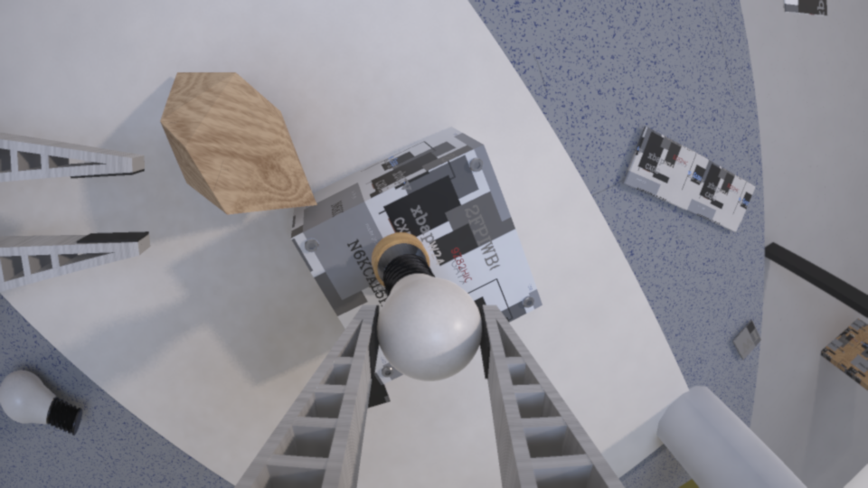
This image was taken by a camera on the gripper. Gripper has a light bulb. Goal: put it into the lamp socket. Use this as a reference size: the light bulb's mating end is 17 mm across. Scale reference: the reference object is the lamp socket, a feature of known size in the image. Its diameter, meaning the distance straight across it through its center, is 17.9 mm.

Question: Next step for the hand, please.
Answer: It's lined up and straight, so push it straight in.
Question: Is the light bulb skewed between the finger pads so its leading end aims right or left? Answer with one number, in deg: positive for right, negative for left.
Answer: -13
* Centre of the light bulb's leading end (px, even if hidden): (406, 275)
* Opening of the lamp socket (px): (402, 266)
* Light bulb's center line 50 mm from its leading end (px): (442, 358)
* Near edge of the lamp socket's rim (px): (393, 245)
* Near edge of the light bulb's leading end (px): (398, 256)
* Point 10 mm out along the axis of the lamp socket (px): (407, 278)
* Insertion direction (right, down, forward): [-0.22, -0.37, 0.90]
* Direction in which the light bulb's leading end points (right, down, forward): [-0.22, -0.37, 0.90]
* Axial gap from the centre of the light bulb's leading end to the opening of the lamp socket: 7.7 mm
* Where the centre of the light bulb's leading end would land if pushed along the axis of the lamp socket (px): (402, 266)
